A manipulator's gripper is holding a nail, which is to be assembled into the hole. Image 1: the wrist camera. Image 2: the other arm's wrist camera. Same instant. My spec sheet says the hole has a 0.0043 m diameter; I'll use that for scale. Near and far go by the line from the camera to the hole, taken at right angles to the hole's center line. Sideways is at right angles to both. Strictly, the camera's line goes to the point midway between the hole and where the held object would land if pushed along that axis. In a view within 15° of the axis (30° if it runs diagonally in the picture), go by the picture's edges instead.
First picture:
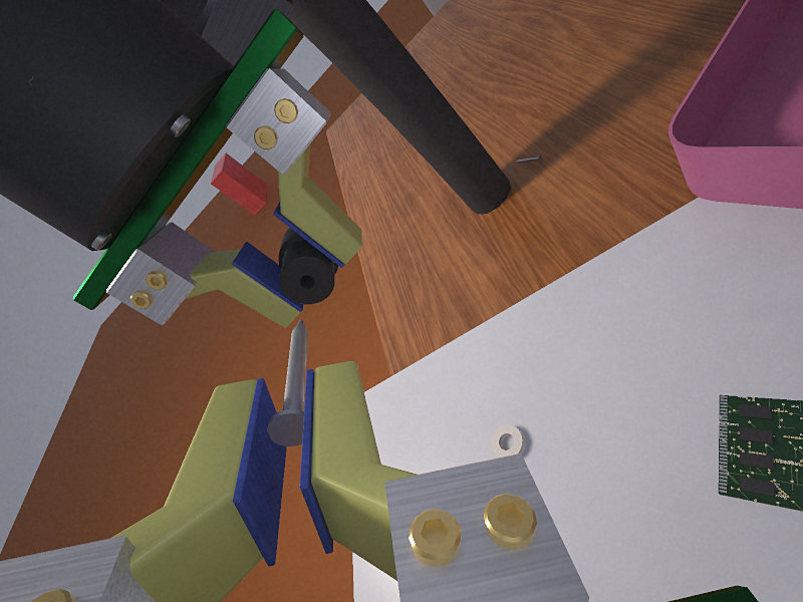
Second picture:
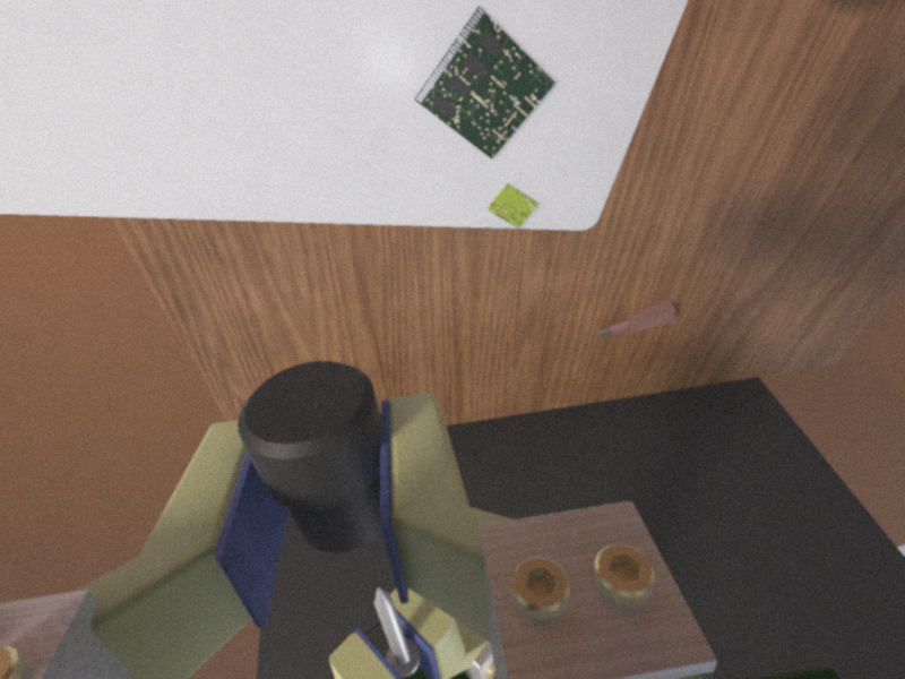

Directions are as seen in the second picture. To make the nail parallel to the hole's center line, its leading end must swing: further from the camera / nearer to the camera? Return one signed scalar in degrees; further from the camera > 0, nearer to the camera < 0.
0.0

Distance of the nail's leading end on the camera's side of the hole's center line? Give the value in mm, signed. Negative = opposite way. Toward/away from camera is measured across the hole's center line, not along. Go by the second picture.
+2.3

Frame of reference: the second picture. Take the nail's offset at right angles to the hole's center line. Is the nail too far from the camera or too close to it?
Too close to the camera, by 2.3 mm.

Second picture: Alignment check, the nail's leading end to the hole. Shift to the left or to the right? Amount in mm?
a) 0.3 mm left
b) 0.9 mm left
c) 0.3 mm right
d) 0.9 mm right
b

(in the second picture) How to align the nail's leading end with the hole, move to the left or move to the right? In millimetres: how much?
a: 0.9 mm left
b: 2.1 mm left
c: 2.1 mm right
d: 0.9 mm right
a

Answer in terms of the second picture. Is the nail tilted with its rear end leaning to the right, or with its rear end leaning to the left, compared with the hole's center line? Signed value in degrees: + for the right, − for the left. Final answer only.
+0.1
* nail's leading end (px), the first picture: (301, 320)
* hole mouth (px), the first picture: (307, 281)
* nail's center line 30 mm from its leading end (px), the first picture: (292, 412)
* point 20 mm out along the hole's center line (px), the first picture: (304, 319)
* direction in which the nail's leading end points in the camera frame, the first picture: [-0.15, -0.51, 0.85]
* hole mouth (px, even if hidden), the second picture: (345, 510)
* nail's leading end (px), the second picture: (378, 588)
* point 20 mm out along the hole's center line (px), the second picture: (367, 570)
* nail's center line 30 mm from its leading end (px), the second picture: (400, 651)
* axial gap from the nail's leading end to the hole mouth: 23.9 mm
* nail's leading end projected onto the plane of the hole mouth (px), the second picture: (354, 518)
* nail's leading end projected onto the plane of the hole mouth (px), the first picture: (305, 274)
